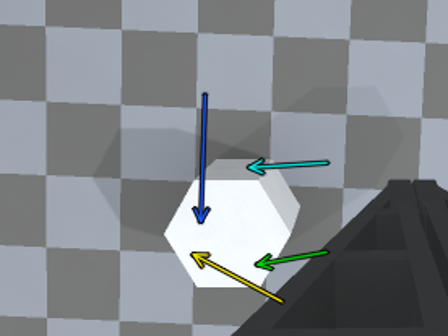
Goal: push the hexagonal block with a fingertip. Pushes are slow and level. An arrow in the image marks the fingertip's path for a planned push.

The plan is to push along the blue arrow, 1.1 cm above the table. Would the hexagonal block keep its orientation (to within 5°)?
No.
